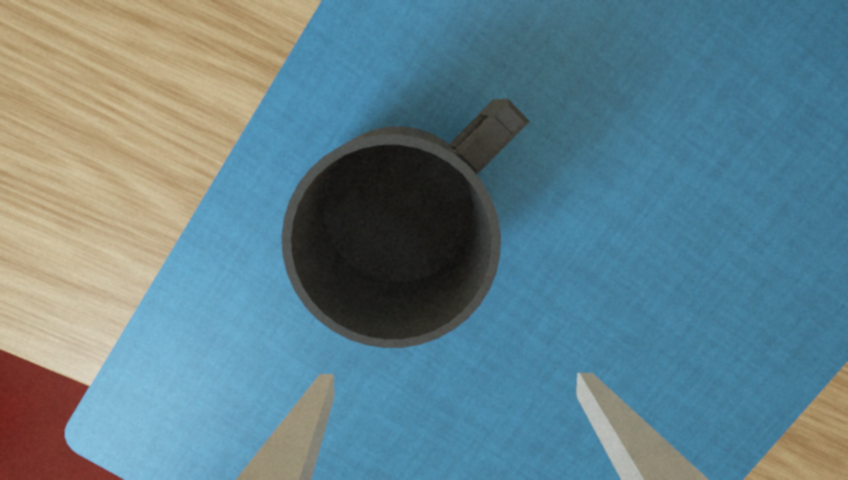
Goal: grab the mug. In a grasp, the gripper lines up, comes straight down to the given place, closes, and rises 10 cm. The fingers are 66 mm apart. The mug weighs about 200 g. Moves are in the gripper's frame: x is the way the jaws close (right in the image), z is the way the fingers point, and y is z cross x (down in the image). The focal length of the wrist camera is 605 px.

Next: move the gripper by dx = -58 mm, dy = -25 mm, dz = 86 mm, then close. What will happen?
It's held firmly, and lifts cleanly.

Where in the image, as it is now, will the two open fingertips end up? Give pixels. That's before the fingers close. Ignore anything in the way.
[215, 228] and [381, 228]
